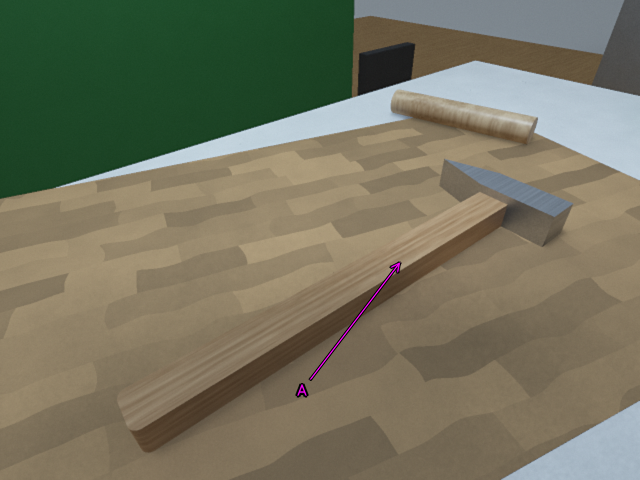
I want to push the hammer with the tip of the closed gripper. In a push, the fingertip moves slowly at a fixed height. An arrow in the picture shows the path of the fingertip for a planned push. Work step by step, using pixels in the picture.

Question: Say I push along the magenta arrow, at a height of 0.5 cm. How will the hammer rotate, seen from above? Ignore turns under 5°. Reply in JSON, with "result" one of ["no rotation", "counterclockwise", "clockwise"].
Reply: Center of mass: [487, 212]
Path: [310, 379] to [399, 263]
Looking along the push, its line passes 2.8 cm left of the center of mass.
Pushing on the left turns it clockwise.
Answer: {"result": "clockwise"}
